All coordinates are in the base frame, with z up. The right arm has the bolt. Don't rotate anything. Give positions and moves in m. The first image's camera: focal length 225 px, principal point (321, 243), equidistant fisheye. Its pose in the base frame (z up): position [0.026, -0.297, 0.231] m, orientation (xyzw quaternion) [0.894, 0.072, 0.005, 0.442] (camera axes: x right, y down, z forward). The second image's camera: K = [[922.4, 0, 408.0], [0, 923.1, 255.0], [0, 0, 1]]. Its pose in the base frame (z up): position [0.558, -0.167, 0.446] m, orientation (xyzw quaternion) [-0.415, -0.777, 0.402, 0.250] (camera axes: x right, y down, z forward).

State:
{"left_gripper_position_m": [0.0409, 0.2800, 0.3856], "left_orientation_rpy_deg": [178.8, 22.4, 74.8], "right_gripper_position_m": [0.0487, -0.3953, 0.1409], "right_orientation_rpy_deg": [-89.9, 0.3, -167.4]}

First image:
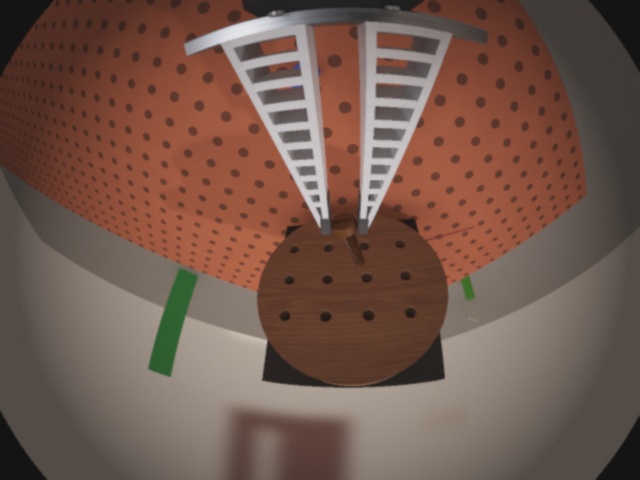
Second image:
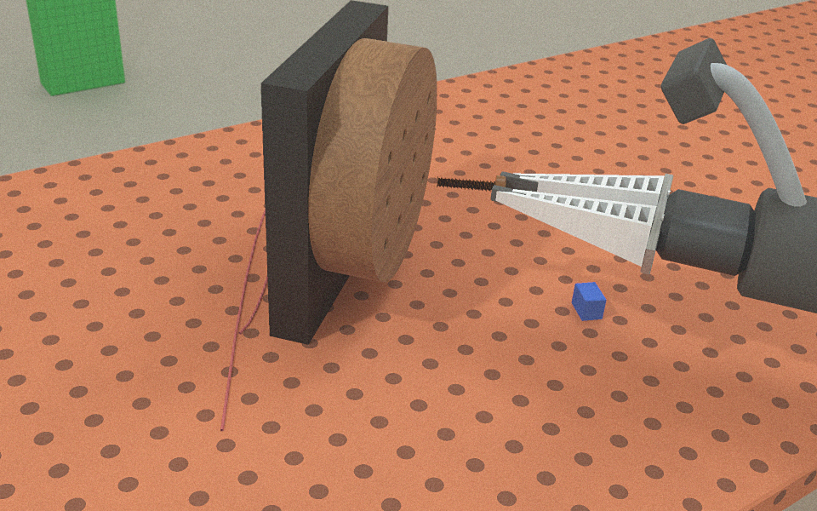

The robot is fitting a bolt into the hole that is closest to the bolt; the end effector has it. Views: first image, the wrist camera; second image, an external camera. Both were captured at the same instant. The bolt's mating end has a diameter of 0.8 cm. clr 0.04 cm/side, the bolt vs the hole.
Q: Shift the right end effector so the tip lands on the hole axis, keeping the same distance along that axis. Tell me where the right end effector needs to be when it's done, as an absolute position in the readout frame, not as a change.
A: [0.0539, -0.3938, 0.1405]
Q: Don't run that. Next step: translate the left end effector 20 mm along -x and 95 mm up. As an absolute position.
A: [0.0209, 0.2800, 0.4806]
